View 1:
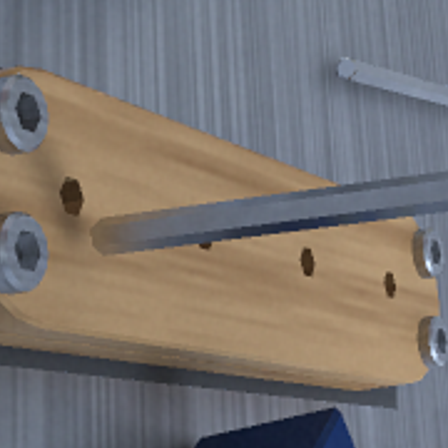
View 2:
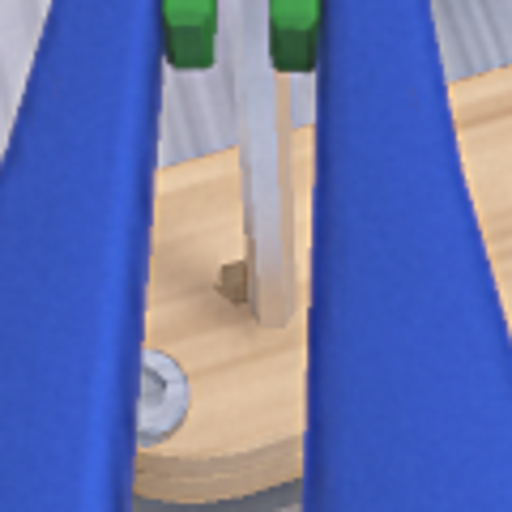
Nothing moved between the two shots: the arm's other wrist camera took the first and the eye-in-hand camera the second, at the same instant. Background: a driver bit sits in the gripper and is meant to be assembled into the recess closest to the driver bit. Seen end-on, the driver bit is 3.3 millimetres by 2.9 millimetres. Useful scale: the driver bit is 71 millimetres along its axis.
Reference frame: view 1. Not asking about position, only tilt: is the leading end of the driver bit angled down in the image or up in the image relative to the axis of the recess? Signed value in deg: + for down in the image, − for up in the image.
-1.4
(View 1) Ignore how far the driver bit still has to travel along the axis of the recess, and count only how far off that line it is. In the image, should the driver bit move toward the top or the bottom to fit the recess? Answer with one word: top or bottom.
top
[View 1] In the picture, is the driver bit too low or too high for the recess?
It's too low in the picture.
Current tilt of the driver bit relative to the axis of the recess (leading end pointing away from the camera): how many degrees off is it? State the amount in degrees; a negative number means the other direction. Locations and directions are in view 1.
5.2
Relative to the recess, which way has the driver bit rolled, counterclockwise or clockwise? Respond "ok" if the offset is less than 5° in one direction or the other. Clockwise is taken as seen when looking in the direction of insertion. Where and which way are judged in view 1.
clockwise
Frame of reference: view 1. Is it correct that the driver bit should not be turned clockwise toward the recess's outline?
Yes
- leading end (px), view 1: (100, 237)
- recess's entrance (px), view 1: (71, 196)
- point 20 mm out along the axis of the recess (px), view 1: (282, 161)
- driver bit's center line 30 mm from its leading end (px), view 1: (410, 196)
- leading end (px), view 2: (273, 310)
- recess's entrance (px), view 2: (240, 282)
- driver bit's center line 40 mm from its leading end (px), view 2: (259, 25)
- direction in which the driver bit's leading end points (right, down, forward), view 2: [0.03, 0.62, 0.79]
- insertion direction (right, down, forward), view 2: [-0.03, 0.67, 0.74]
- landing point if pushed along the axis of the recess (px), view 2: (271, 324)
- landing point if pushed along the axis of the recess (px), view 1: (78, 240)
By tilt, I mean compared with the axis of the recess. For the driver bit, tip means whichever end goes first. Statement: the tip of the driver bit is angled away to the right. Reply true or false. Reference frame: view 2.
true
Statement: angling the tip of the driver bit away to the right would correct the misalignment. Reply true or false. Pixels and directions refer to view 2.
false
